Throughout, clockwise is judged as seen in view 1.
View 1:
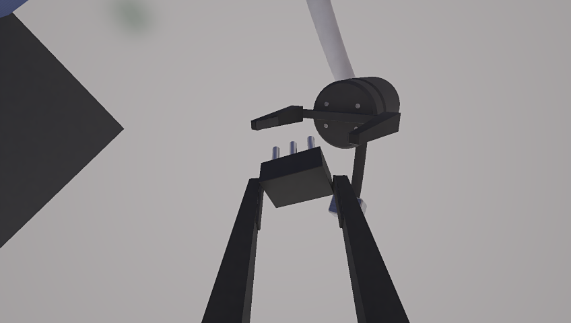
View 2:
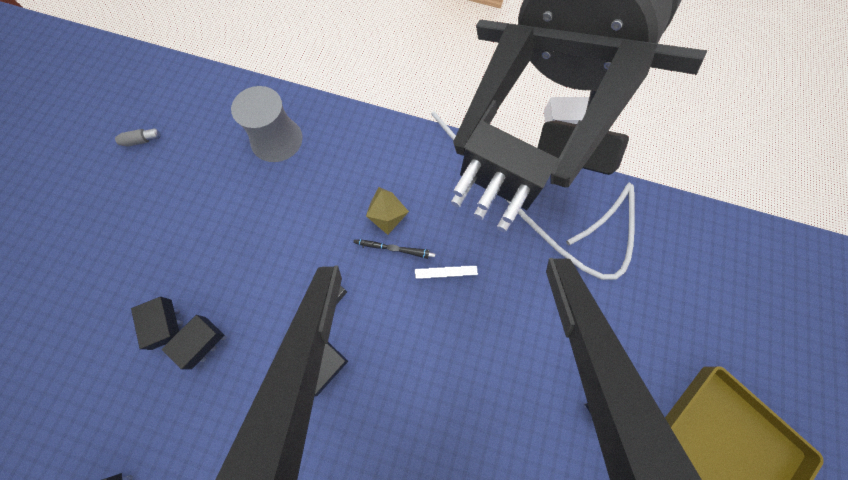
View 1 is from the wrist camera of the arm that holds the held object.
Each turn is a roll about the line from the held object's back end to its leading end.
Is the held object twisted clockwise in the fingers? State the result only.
No
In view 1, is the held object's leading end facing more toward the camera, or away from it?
Away
